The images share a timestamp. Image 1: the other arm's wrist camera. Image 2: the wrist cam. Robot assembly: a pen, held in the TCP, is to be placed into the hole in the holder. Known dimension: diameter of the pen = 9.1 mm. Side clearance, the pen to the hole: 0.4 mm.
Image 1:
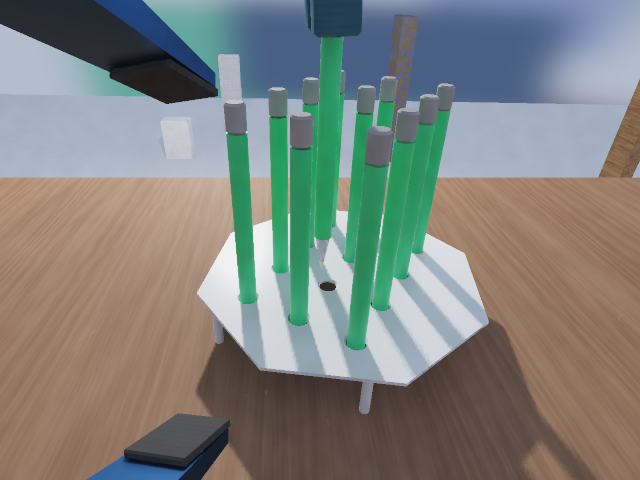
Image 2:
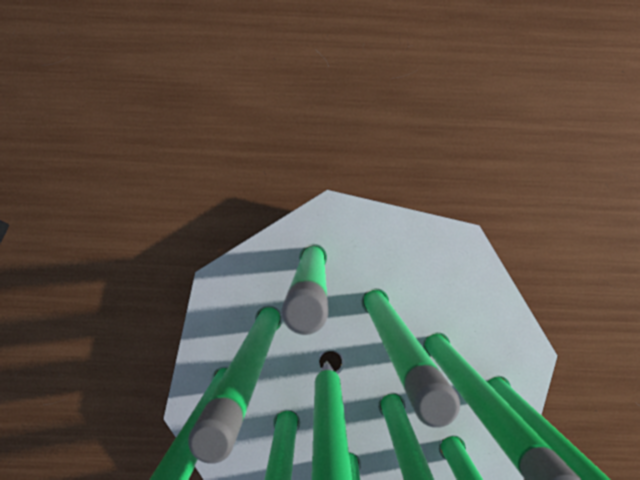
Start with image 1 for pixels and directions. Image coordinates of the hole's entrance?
(327, 284)

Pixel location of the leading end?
(321, 268)

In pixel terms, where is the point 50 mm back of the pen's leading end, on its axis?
(325, 185)

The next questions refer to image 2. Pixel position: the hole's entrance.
(330, 362)

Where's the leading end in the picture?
(326, 362)

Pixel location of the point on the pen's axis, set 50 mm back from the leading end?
(329, 419)

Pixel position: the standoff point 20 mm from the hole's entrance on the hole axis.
(331, 380)

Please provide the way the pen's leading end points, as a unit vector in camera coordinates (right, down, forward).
[0.00, -0.07, 1.00]

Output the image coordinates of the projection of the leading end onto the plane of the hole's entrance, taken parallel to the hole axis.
(326, 352)

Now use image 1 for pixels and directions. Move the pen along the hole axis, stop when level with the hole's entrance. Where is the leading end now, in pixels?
(320, 287)

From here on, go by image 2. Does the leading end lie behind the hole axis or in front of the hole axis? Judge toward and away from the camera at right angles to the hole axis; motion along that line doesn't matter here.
in front

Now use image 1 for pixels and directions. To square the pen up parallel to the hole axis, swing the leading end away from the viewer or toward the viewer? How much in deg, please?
0 deg

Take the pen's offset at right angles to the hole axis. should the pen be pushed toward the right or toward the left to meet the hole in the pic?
toward the right

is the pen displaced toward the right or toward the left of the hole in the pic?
toward the left
